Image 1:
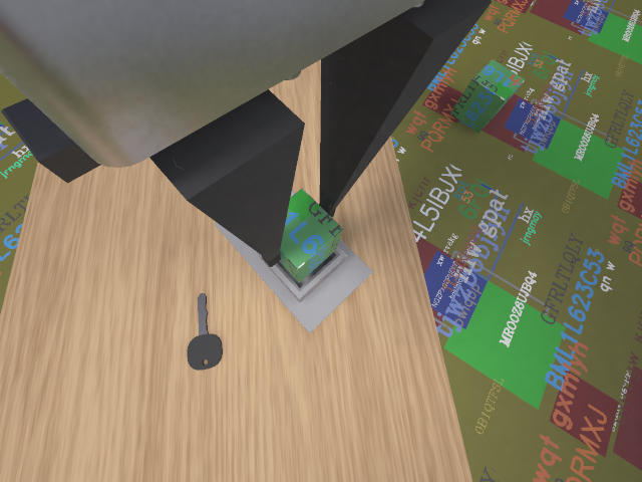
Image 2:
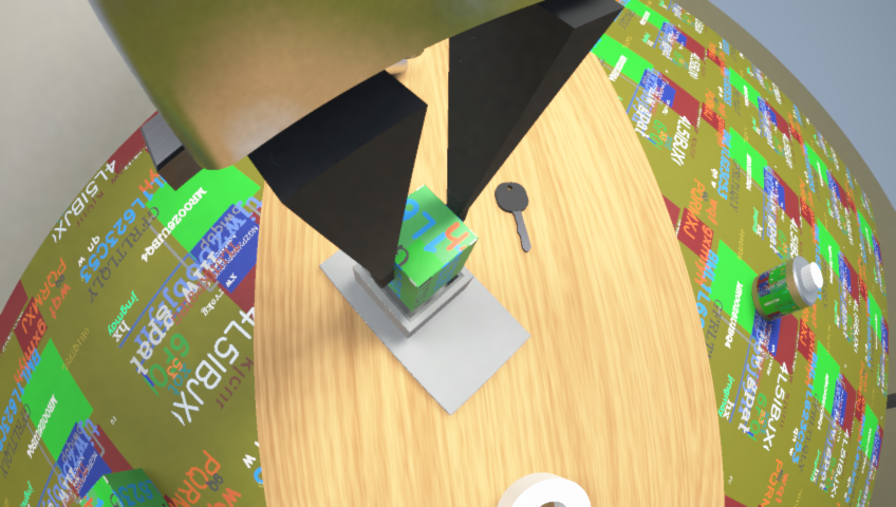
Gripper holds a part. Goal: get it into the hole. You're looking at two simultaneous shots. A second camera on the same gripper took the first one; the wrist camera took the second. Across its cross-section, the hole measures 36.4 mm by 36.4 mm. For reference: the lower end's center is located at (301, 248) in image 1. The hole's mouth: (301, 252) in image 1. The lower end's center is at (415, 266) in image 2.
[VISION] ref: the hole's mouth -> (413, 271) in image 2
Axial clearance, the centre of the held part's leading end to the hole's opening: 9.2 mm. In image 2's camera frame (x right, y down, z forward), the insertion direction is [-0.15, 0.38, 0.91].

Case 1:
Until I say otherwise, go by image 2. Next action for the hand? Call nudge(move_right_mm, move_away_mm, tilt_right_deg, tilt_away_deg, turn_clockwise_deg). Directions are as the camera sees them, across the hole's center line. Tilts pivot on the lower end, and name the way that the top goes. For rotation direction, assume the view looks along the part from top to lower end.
nudge(-0.3, 0.4, 0, 0, 0)
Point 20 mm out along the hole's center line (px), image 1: (301, 244)
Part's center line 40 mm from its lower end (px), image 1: (299, 227)
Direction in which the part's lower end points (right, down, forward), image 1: [-0.05, 0.32, 0.95]
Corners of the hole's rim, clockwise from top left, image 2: (366, 267), (416, 229), (459, 275), (410, 317)
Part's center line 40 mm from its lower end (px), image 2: (421, 234)
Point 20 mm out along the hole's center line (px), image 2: (416, 258)
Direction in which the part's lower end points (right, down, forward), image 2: [-0.15, 0.38, 0.91]
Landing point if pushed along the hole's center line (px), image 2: (413, 272)
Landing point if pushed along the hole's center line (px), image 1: (301, 252)
